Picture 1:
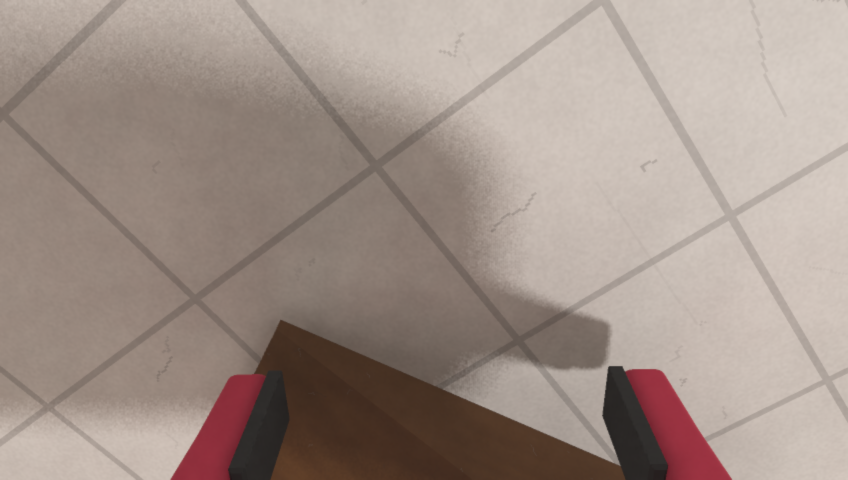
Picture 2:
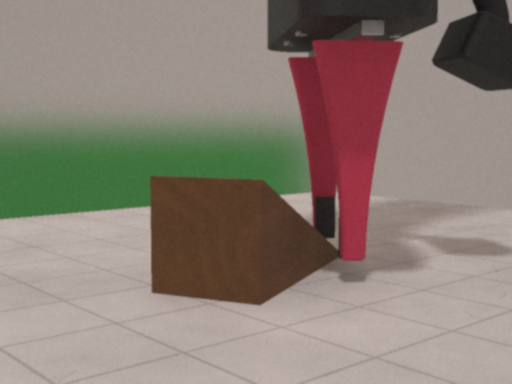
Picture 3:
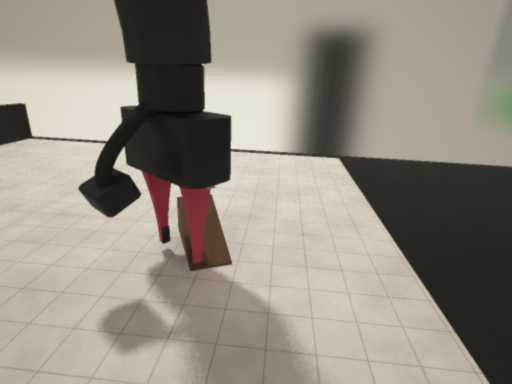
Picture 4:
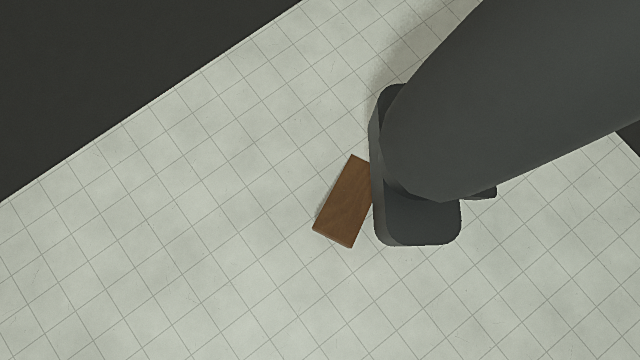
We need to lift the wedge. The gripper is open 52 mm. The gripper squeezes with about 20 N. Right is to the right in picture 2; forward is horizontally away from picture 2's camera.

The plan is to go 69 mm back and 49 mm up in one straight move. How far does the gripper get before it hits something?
All the way
